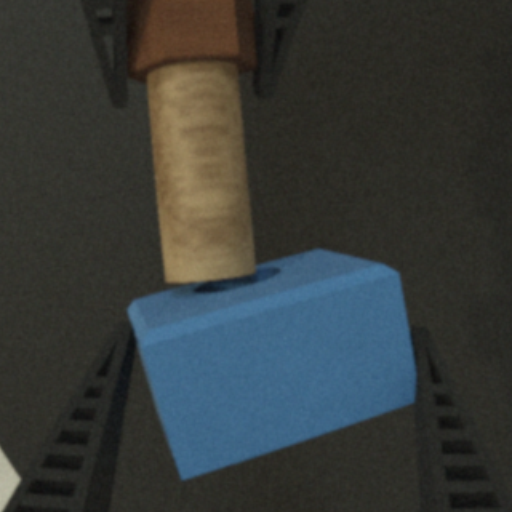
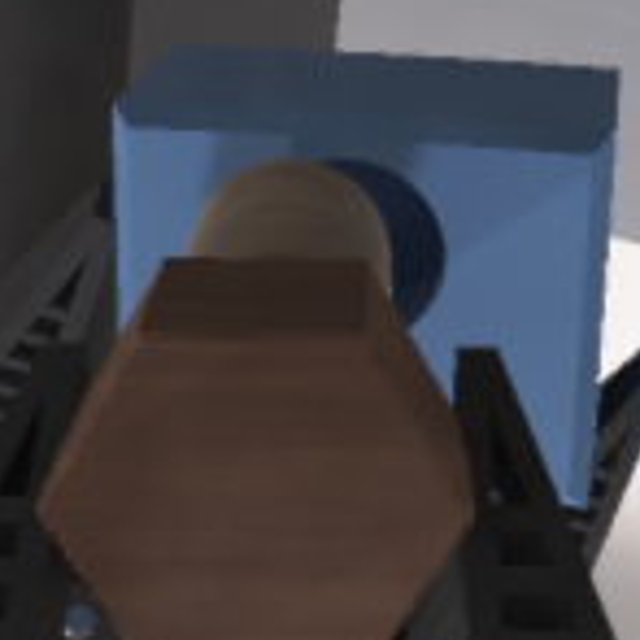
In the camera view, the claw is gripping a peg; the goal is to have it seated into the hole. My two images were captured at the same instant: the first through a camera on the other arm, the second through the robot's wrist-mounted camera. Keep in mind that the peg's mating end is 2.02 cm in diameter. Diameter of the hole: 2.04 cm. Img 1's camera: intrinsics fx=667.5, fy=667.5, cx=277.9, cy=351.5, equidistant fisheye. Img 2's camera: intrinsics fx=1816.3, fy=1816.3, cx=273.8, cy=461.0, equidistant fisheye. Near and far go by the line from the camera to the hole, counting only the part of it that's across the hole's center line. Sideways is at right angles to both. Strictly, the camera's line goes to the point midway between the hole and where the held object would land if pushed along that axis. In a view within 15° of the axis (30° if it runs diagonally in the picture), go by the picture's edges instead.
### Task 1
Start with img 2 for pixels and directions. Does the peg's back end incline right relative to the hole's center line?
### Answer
yes
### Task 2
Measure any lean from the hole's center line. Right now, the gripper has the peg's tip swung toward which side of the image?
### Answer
Left
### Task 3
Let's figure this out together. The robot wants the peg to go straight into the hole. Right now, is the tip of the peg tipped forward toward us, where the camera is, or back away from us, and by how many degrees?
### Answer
Back away from us, 7.0 degrees.
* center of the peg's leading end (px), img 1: (210, 276)
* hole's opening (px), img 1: (237, 280)
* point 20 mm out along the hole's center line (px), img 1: (216, 193)
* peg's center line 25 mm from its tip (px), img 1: (200, 164)
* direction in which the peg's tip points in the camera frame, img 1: [0.09, 0.98, 0.20]
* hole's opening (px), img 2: (347, 253)
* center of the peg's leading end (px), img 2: (290, 255)
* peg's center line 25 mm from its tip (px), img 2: (279, 333)
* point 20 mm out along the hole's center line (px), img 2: (312, 324)
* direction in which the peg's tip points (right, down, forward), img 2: [0.05, -0.38, 0.92]
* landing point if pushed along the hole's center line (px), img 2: (294, 247)
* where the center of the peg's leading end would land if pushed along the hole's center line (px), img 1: (213, 286)
